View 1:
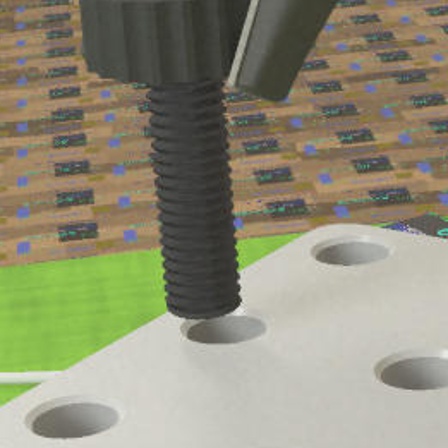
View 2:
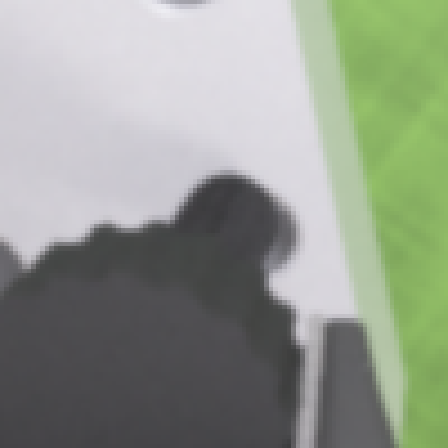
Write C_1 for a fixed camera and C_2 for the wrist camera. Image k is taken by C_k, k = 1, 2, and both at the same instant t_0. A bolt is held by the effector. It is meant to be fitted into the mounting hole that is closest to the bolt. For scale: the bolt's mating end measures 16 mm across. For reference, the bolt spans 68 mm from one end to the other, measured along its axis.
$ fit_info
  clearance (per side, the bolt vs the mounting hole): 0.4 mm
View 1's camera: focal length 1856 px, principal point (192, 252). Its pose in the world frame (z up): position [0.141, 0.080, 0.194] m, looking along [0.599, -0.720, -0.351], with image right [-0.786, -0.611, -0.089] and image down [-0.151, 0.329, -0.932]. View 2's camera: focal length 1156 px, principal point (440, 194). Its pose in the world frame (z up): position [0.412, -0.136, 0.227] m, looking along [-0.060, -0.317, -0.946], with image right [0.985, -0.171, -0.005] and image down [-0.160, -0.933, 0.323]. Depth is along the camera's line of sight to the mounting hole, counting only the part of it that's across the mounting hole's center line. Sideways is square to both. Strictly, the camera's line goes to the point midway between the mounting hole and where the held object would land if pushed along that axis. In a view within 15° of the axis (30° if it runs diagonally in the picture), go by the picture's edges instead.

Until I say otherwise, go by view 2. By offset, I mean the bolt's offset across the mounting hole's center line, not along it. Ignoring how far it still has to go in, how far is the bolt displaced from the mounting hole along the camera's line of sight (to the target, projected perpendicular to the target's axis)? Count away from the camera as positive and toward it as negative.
-5 mm
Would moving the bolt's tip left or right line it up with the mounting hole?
right
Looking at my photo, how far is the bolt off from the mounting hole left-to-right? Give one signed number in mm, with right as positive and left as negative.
-4 mm
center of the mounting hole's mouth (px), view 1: (226, 325)
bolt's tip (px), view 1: (204, 305)
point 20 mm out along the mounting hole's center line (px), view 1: (218, 236)
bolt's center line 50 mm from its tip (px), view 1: (184, 71)
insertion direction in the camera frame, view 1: [0.09, 0.93, 0.35]
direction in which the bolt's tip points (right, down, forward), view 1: [0.08, 0.93, 0.35]
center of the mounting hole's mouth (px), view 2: (245, 237)
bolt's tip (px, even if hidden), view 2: (231, 216)
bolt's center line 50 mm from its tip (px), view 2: (158, 356)
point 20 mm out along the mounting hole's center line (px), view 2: (224, 283)
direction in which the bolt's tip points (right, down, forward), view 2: [0.01, -0.33, 0.94]
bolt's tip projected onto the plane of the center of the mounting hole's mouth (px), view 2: (238, 202)
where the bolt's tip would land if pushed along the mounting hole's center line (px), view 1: (206, 336)
